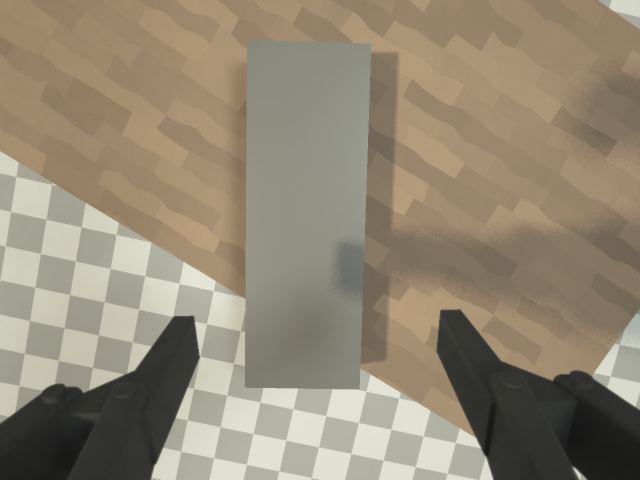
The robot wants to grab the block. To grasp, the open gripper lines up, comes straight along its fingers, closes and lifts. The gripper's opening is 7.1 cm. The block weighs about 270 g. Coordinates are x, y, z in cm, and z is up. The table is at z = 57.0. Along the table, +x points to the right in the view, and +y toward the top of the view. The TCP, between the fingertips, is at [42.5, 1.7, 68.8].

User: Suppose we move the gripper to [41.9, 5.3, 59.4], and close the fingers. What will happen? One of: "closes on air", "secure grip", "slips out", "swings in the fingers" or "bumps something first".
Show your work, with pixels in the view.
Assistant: Open fingertips: [234, 207] and [376, 203]
Their height above the table: 2.4 cm
Way in: clear.
The fingers overlap it by 1.0 cm from their tips.
Width at the pads: 5.8 cm
Once gripped, the pads press on it head-on.
Weight: about 270 g
Center of mass: [306, 220]
The pads can hold that.
Answer: secure grip

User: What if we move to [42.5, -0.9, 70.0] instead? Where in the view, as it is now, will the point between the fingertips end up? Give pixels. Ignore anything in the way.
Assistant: [318, 438]

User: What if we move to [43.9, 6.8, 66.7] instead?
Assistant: [362, 163]

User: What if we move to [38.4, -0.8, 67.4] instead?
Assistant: [193, 396]
